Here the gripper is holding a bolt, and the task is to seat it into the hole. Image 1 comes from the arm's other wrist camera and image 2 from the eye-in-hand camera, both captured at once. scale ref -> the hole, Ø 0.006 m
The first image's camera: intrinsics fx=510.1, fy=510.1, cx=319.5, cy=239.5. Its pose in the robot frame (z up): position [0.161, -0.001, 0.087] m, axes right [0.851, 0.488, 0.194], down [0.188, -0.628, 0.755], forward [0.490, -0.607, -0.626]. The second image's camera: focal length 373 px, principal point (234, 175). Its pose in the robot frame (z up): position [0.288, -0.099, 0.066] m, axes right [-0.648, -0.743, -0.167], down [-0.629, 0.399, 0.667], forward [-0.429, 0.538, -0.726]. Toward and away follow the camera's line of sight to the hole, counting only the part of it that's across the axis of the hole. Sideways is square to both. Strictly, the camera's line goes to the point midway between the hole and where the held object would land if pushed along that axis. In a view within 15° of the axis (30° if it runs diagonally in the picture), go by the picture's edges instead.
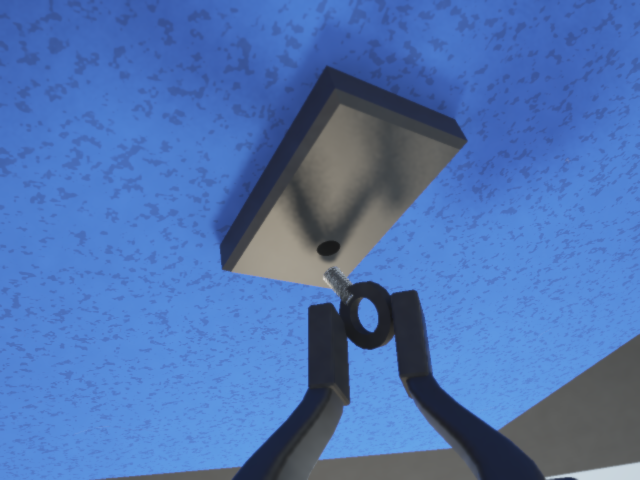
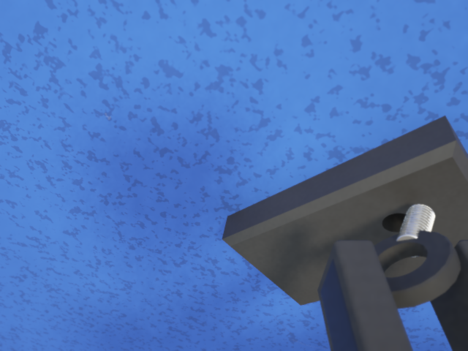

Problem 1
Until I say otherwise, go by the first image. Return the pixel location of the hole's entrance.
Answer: (328, 248)
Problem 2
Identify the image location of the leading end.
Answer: (330, 273)
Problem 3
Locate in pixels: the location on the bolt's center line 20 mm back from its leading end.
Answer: (379, 328)
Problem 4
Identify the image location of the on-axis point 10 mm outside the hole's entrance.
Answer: (337, 280)
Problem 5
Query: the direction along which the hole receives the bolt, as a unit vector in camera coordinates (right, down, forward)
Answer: [-0.19, -0.76, 0.63]
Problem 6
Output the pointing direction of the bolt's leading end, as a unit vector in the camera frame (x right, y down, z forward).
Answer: [-0.57, -0.62, 0.54]
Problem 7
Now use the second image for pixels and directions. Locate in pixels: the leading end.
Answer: (421, 214)
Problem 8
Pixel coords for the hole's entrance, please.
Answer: (397, 222)
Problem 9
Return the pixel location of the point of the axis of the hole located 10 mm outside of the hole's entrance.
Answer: (405, 262)
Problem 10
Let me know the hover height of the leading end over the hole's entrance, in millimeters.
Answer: 2.8 mm
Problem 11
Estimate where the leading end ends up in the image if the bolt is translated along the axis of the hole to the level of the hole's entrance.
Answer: (418, 203)
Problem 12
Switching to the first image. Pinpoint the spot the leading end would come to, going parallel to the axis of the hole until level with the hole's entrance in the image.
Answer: (328, 264)
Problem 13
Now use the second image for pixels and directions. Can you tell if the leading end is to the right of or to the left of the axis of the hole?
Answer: Right
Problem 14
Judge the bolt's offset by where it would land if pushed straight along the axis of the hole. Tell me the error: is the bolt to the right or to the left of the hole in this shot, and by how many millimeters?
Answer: To the right, 4.7 millimeters
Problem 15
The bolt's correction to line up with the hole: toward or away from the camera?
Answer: Away
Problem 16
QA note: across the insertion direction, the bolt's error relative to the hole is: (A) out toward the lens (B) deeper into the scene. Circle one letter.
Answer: A
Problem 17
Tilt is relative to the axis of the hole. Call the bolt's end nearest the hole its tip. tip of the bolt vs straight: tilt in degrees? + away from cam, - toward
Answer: +16°
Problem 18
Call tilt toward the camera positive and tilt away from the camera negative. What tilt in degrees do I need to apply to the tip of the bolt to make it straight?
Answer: +16°
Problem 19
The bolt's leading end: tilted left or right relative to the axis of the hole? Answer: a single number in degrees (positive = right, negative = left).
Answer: 18
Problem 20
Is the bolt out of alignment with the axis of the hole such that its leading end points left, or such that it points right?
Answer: Right
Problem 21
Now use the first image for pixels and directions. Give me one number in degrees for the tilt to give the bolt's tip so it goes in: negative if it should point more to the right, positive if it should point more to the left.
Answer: -24°
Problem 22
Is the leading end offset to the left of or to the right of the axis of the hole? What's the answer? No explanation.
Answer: Left
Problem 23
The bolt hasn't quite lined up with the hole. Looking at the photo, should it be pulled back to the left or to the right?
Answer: It should be pulled back to the right.
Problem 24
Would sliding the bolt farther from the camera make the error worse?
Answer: Yes
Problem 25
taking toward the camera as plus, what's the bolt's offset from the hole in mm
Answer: -6.6 mm
